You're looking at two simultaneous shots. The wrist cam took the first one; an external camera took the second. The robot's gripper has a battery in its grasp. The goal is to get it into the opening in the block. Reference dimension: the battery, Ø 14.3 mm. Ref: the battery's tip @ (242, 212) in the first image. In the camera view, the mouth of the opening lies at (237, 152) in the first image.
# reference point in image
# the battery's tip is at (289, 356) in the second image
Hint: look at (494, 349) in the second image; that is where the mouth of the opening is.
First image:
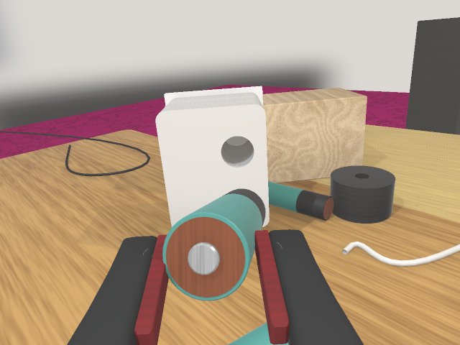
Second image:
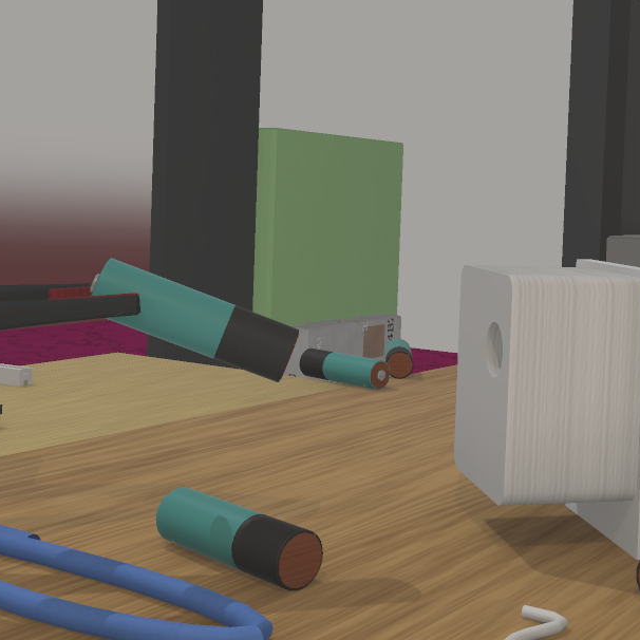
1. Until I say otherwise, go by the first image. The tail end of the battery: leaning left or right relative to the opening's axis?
Left

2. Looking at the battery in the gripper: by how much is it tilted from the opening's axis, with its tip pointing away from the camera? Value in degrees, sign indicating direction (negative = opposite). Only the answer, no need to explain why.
20

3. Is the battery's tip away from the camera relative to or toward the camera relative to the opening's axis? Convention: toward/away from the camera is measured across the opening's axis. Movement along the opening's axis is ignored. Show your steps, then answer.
The first image: tip at (242, 212), opening at (237, 152)
The second image: tip at (289, 356), opening at (494, 349)
Let g be the gap along the axis, d the offset away from the first image's camera, and s the offset to the right in the first image
s ≈ 0.1 mm
In the first image it looks 18.2 mm out along the axis: 0.3 g + 0.95 d = 18.2
In the second image it looks 51.7 mm out along the axis: 0.95 g + 0.04 d - 0.3 s = 51.7
Solving: g = 54.4 mm, d = 2.0 mm
Final answer: Away
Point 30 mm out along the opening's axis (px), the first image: (239, 176)
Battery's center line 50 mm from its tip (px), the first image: (204, 257)
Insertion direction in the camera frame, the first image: [0.00, -0.36, 0.93]
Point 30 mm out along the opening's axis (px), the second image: (383, 349)
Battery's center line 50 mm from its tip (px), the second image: (98, 284)
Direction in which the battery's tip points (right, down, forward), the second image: [0.92, 0.37, 0.15]
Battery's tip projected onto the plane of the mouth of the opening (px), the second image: (493, 356)
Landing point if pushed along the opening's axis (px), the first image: (238, 155)

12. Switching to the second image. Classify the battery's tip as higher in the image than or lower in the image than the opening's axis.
Lower

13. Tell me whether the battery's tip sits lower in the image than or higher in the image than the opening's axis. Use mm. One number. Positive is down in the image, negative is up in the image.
1.7
